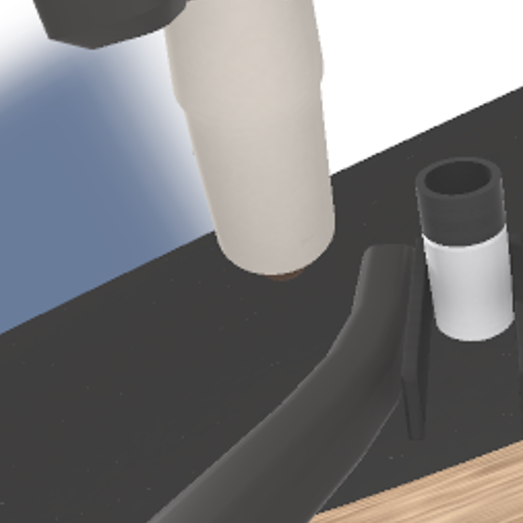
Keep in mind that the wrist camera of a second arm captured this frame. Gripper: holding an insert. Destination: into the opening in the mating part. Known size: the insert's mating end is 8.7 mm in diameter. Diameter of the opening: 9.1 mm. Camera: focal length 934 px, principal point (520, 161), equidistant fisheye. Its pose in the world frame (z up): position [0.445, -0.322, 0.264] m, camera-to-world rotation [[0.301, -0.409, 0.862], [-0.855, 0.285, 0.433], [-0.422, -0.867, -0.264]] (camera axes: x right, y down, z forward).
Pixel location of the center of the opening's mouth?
(458, 177)
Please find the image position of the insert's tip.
(282, 260)
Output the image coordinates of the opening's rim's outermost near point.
(463, 193)
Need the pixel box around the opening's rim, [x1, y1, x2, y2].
[424, 161, 492, 194]
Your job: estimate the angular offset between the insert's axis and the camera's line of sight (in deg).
36
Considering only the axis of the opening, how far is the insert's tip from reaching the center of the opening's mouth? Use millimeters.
5.2 mm
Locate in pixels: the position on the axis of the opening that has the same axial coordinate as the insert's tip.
(453, 143)
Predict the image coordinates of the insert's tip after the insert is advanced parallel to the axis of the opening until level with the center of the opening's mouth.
(292, 297)
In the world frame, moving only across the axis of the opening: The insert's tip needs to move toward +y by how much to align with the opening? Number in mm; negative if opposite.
-9.1
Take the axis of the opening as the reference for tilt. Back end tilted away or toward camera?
toward
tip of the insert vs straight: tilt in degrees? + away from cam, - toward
+21°
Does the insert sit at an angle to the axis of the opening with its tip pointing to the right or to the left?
left
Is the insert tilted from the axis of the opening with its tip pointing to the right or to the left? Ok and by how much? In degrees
4° left
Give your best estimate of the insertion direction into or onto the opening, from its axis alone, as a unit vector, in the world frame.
[0.07, 0.39, -0.92]
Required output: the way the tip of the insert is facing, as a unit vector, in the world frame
[0.34, 0.58, -0.74]
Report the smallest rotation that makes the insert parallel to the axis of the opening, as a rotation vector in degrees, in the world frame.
[-14, 15, 6]
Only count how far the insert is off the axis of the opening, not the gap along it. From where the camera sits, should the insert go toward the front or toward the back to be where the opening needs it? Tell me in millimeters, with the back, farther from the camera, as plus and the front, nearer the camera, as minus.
+21.1 mm
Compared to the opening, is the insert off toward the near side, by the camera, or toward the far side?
Toward the near side, 21.1 mm.
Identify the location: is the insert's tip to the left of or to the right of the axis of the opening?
left
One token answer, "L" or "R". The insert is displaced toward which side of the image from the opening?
L
